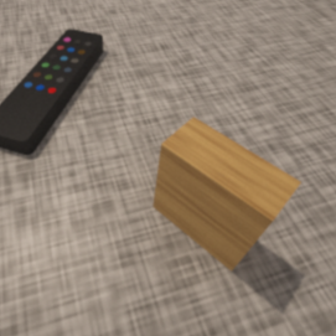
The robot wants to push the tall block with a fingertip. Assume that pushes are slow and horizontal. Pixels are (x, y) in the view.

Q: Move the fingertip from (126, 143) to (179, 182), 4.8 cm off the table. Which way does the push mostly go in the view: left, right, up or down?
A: right

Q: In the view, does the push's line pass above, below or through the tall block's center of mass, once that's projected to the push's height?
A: Below it

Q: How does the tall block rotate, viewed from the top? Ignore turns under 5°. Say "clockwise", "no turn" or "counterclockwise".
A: counterclockwise
